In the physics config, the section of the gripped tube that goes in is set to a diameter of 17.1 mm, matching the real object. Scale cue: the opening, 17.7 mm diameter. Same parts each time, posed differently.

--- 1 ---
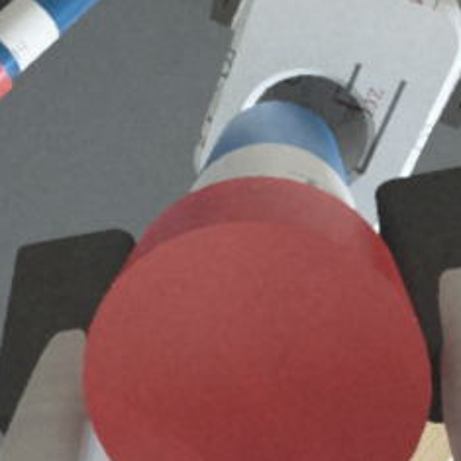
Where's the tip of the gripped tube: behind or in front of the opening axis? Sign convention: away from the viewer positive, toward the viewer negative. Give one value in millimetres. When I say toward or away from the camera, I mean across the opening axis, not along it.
2
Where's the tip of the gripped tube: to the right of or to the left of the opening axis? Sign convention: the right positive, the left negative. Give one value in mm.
-3
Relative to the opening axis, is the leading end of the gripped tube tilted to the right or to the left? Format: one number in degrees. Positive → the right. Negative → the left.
-3.3

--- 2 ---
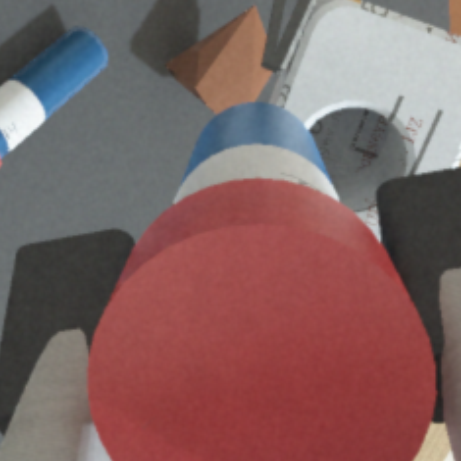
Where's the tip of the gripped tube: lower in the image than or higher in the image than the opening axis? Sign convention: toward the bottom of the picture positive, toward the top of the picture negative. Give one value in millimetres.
-4
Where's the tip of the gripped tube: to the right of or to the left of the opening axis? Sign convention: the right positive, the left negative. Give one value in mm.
-15
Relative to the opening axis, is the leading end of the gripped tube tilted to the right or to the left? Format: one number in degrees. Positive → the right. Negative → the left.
-2.6

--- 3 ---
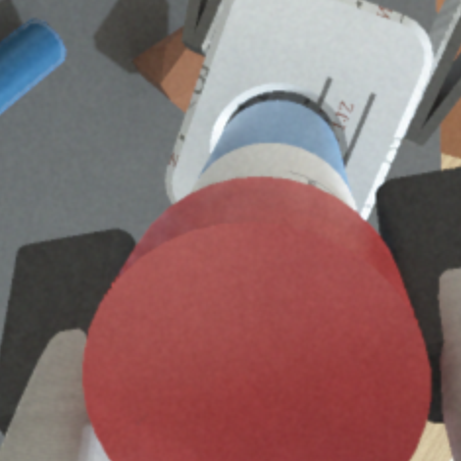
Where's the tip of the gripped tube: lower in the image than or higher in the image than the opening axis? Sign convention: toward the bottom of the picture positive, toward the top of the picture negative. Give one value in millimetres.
0
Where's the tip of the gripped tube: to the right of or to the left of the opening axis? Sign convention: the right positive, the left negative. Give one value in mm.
0
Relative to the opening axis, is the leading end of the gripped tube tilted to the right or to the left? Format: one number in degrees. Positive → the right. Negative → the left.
0.1

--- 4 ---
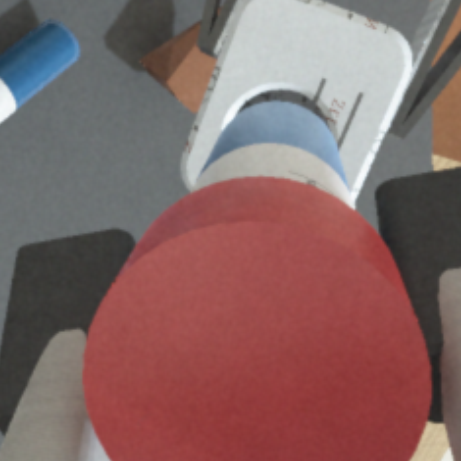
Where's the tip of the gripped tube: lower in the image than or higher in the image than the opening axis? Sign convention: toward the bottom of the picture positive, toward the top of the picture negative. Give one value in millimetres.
-2
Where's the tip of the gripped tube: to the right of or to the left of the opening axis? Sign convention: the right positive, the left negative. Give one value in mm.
0
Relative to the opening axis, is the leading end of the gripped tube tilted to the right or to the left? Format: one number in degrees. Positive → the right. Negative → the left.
0.0

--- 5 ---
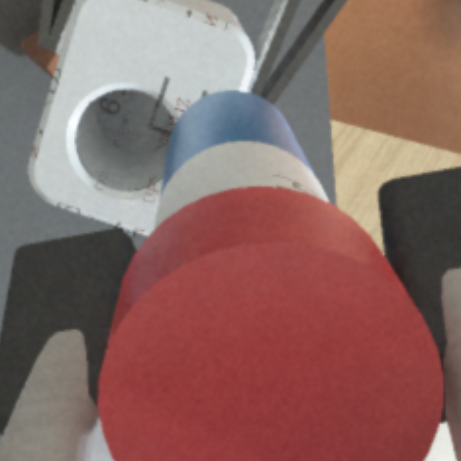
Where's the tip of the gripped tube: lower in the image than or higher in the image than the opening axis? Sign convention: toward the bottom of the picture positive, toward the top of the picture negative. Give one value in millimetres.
-4
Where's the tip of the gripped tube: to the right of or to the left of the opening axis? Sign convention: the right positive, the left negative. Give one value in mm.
17
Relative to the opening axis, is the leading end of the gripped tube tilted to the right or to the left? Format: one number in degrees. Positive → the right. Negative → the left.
0.0

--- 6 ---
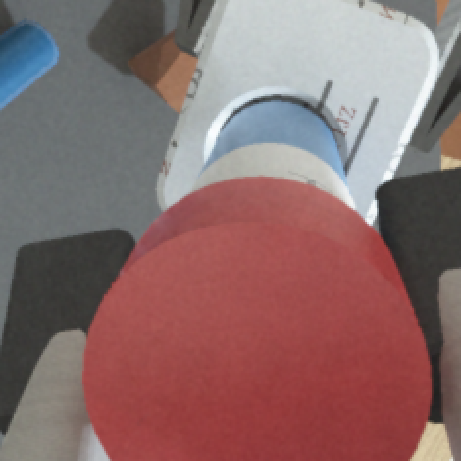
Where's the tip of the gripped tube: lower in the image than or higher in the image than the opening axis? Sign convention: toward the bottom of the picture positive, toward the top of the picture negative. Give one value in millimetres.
0
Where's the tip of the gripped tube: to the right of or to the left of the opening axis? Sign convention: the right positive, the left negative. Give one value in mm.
0
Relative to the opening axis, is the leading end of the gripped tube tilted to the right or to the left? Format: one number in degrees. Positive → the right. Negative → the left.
0.0

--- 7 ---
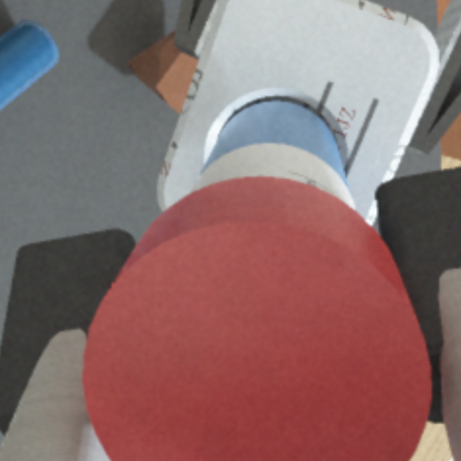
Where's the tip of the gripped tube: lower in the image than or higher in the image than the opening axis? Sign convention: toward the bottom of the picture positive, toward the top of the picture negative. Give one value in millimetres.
0
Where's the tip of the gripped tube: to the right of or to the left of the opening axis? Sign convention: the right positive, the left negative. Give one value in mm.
0
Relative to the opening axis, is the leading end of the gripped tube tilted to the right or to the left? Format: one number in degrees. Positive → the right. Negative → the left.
0.0

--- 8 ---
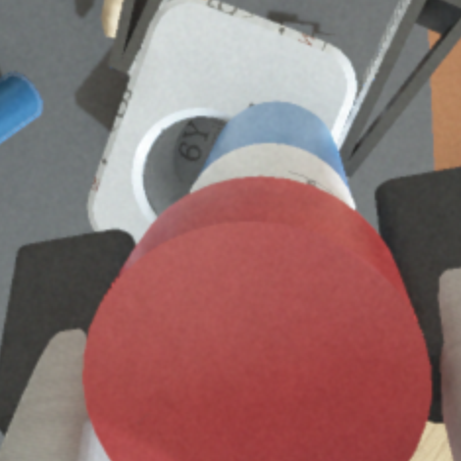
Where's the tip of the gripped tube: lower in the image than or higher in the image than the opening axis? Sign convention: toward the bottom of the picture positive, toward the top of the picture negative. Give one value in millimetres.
-3
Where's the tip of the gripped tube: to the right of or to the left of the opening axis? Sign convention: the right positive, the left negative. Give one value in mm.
11
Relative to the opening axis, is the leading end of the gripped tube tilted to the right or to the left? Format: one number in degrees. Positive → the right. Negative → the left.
-1.3
